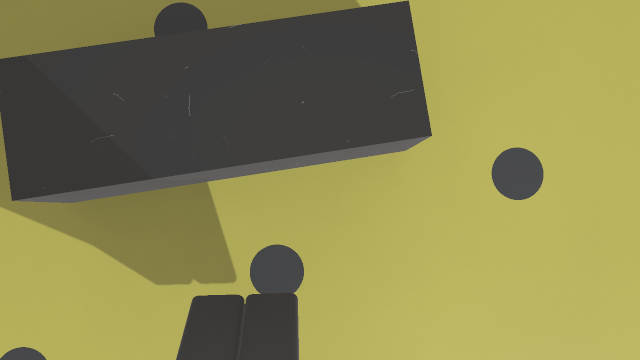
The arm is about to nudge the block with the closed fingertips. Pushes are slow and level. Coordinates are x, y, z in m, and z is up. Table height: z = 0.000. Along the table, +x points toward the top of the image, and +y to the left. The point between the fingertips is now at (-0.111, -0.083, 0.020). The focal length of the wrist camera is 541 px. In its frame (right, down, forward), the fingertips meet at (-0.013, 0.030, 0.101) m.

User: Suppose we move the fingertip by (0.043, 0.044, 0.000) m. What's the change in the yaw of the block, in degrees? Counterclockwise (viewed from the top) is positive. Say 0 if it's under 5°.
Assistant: -29
